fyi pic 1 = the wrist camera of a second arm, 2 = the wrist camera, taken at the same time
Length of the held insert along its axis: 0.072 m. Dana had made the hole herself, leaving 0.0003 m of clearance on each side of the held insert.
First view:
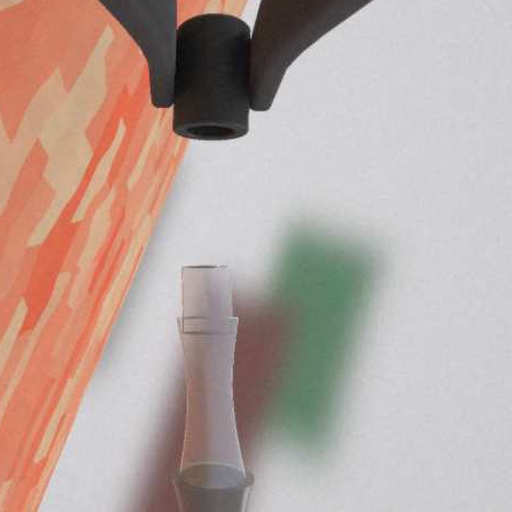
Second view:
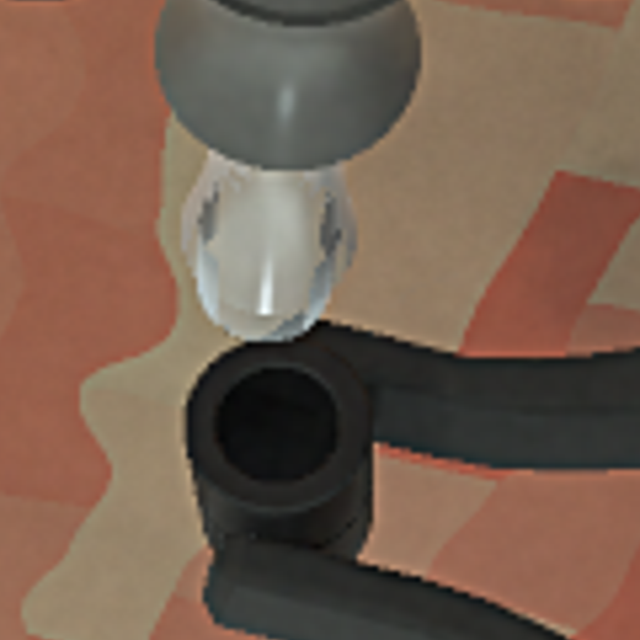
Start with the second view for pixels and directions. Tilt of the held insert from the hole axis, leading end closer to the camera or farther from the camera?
Farther
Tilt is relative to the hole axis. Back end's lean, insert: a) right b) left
a
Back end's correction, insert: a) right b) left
b
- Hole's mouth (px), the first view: (210, 132)
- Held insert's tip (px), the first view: (205, 266)
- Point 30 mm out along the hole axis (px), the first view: (205, 271)
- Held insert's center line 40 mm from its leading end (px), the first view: (212, 481)
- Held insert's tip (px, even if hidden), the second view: (263, 281)
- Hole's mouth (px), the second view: (277, 421)
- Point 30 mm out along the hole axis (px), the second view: (262, 275)
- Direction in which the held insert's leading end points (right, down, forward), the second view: [0.03, 0.33, 0.94]
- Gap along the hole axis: 0.0290 m
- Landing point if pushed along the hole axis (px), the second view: (278, 421)
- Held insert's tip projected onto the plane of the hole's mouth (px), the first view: (210, 132)
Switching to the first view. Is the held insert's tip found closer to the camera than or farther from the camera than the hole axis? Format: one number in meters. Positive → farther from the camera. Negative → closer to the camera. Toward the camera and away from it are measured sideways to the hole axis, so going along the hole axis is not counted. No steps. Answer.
-0.0001
